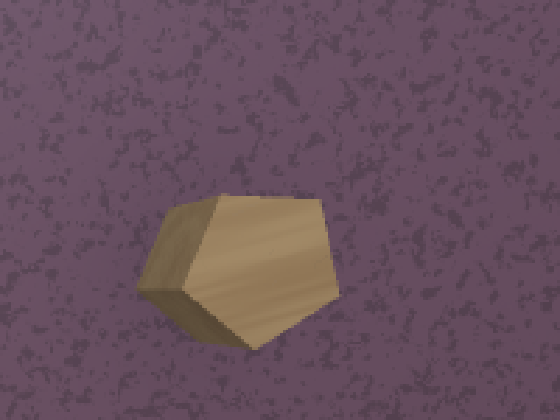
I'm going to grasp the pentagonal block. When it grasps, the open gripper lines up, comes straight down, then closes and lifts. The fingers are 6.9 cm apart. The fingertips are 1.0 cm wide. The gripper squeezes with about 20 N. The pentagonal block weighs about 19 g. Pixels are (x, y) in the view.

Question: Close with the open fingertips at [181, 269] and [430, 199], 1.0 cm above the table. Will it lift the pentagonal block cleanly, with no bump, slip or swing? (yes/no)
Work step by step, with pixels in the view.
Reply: Way in: a finger hits the pentagonal block at [203, 254].
Answer: no
